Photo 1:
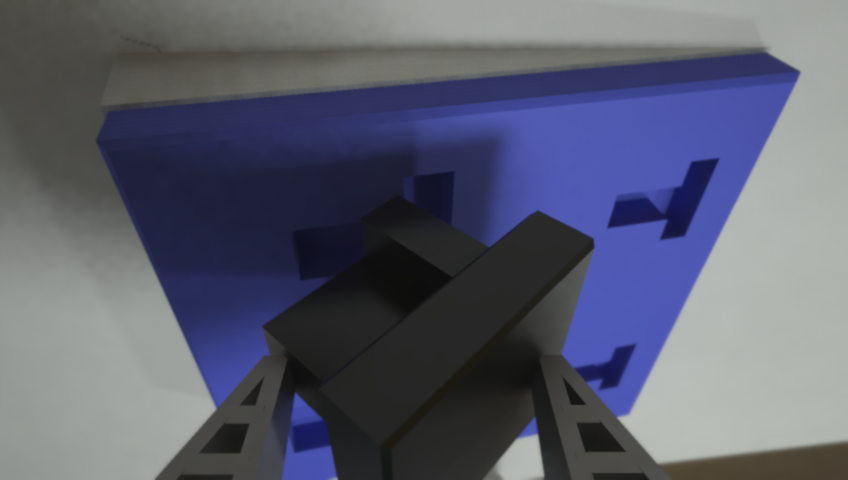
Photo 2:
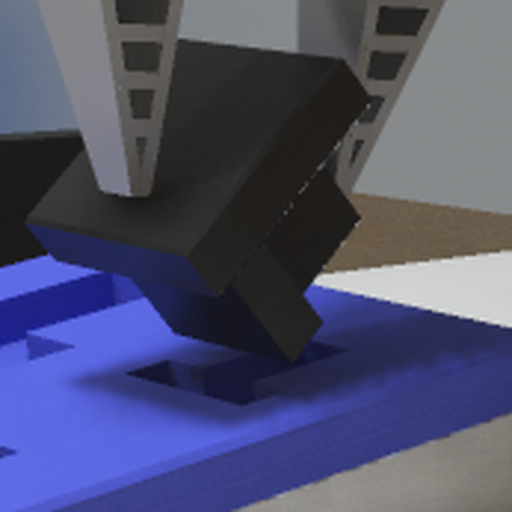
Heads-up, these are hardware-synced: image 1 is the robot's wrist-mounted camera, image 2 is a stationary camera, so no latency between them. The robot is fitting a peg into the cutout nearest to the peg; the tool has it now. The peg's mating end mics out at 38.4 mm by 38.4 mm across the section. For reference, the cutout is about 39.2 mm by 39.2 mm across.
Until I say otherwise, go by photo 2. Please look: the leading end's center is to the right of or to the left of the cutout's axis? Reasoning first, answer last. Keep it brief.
Leading end at [286, 282], cutout at [254, 366]
Gap along the axis ≈ 15.4 mm
Pushed straight in, it lands at [292, 353]
Its miss has a component of 39.4 px to the right
Scale that way ≈ 4.76 px/mm
Offset = 39.4 / 4.76 = 8.3 mm
Final answer: Right

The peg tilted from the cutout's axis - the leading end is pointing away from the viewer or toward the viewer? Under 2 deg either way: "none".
Away

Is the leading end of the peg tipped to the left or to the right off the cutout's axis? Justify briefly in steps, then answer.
Leading end at [286, 282]
30 mm back along its center line: [213, 185]
If it were straight, that would be at [274, 142]
The difference has a component of 64.7 px to the left
At about 4.84 px/mm, that's 64.7 / 4.84 = 13.4 mm
Its tail end leans asin(13.4 / 30) = 27° that way, so its leading end points to the right
Final answer: Right

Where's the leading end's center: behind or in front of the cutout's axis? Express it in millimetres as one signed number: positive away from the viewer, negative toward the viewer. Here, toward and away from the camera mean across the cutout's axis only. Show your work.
Photo 2: leading end at [286, 282], cutout at [254, 366]
Photo 1: leading end at [337, 298], cutout at [375, 245]
Let g be the gap along the axis, d the offset away from photo 2's camera, and s the offset to the right in photo 2
s ≈ 8.3 mm
In photo 2 it looks 16.8 mm out along the axis: 0.96 g + 0.28 d = 16.8
In photo 1 it looks -11.0 mm across the axis (right is positive): -0.72 d - 0.69 s = -11.0
Solving: g = 15.4 mm, d = 7.3 mm
Final answer: 7.3

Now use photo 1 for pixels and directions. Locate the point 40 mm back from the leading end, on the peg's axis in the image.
[477, 406]

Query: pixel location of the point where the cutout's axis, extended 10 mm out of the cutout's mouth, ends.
[381, 273]

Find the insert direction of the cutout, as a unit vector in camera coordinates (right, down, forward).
[-0.22, -0.65, 0.73]

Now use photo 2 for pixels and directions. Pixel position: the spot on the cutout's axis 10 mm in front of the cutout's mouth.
[250, 320]

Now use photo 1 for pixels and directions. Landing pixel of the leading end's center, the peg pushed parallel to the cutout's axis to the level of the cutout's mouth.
[331, 253]

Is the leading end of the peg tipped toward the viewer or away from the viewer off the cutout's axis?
Toward

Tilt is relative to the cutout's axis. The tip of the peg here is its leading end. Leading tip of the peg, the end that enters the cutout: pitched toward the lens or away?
Toward the lens
